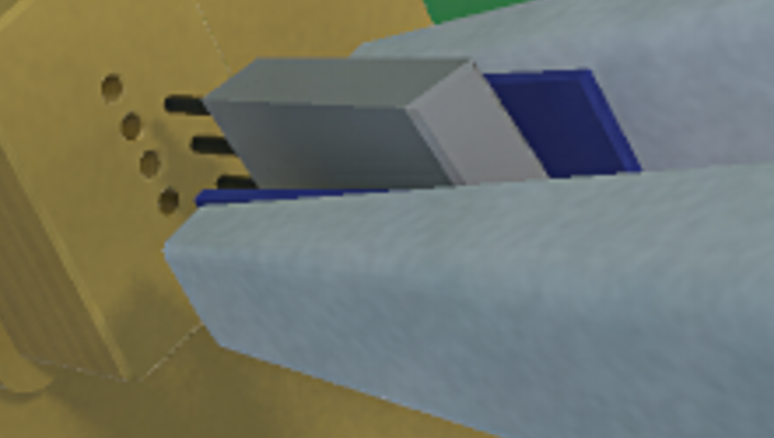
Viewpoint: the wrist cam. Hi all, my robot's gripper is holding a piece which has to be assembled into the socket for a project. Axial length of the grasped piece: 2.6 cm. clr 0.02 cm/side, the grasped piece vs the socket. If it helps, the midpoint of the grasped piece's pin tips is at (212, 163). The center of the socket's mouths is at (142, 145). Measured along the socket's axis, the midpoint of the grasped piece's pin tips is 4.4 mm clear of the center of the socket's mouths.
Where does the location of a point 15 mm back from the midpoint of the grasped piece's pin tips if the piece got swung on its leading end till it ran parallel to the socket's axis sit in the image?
(460, 192)
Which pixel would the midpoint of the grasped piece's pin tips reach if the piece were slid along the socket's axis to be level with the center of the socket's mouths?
(149, 156)
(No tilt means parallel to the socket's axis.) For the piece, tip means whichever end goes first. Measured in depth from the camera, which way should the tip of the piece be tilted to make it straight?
Toward the camera
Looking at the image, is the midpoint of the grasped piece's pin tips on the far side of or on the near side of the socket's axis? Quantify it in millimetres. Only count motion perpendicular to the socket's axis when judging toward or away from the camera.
0.6 mm to the far side
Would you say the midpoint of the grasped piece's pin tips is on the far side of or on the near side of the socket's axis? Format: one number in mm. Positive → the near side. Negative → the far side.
-0.6
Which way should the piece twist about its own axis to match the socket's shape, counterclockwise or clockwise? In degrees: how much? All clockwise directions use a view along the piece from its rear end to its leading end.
0°
